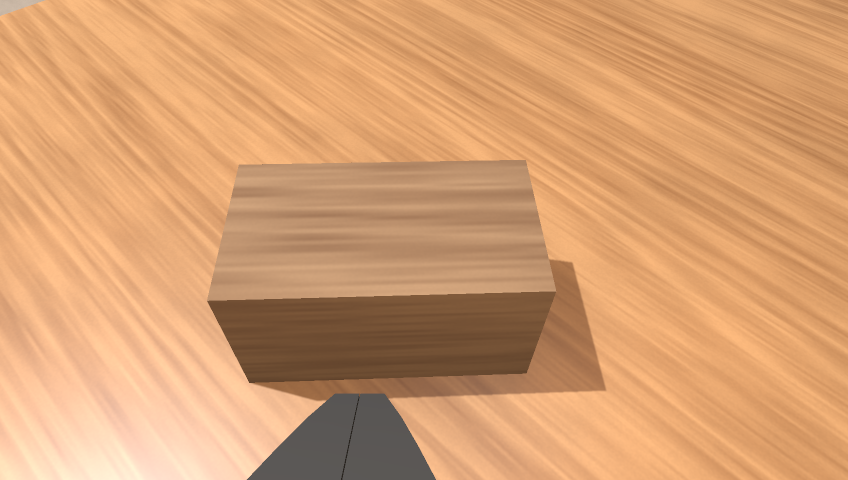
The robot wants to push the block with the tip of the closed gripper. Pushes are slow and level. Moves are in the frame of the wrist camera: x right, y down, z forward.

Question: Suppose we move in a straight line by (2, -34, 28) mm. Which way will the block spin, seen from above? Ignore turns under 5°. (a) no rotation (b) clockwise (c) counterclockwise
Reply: a

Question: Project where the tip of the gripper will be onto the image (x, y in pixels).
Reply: (383, 249)

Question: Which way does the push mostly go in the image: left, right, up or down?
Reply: up

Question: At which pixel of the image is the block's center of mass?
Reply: (386, 272)

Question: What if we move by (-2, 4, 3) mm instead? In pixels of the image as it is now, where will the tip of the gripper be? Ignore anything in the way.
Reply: (353, 439)

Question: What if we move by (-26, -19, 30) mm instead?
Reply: (271, 309)

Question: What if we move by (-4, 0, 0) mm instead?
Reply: (338, 424)
